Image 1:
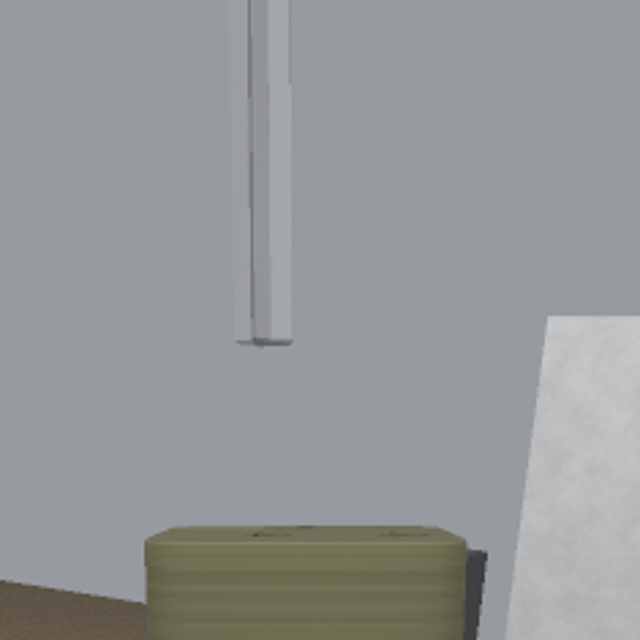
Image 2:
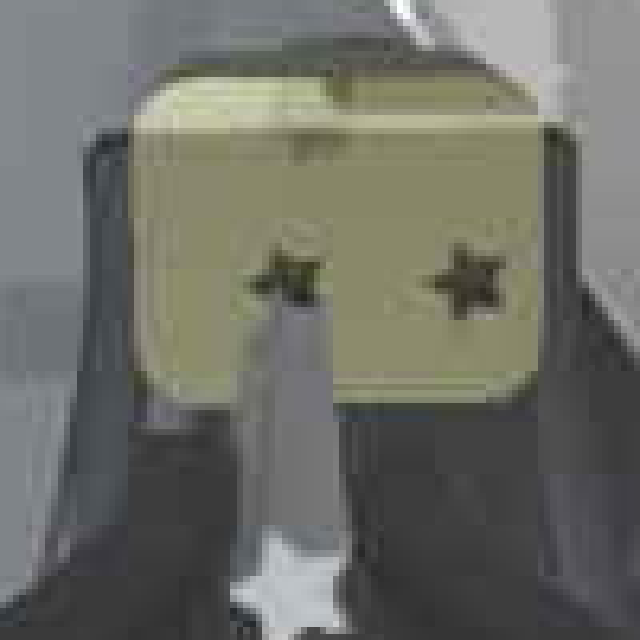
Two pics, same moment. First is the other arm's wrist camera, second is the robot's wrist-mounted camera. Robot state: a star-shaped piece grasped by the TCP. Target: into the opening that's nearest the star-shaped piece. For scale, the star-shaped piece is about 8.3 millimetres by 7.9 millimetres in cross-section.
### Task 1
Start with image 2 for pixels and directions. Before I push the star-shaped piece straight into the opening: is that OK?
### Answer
Yes. It's lined up and straight, so guide it straight in.
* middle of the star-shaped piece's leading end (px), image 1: [266, 343]
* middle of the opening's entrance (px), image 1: [267, 534]
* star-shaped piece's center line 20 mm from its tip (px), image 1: [264, 186]
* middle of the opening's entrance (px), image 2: [288, 285]
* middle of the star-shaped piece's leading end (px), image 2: [288, 331]
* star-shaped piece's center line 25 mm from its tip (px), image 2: [289, 388]
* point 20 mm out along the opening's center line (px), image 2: [288, 319]
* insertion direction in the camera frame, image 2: [0.01, -0.20, 0.98]
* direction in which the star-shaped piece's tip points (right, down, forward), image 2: [0.01, -0.20, 0.98]
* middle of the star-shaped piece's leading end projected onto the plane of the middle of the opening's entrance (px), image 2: [288, 285]
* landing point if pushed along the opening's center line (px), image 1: [267, 534]
